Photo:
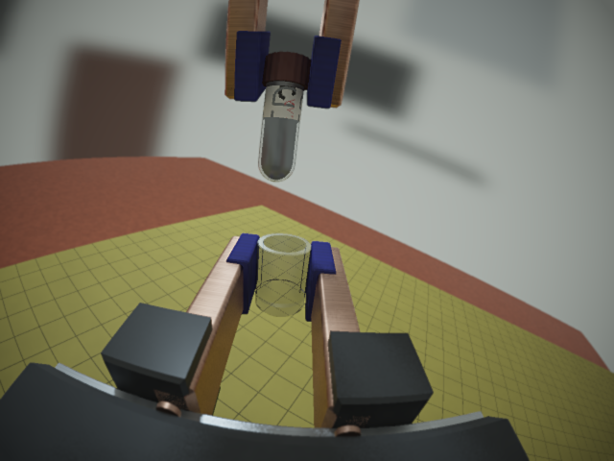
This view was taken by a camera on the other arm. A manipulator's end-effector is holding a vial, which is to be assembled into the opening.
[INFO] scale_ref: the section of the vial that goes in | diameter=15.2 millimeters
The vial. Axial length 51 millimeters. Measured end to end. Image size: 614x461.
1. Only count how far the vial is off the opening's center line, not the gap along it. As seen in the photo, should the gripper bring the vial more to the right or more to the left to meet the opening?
It should bring it more to the right.
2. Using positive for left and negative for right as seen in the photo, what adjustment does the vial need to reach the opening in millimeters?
-6 mm
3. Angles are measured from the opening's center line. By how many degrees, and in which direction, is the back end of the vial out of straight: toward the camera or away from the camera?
4°, away from the camera
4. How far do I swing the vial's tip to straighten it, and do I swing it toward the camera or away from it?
4°, away from the camera
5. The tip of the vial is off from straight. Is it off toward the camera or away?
toward
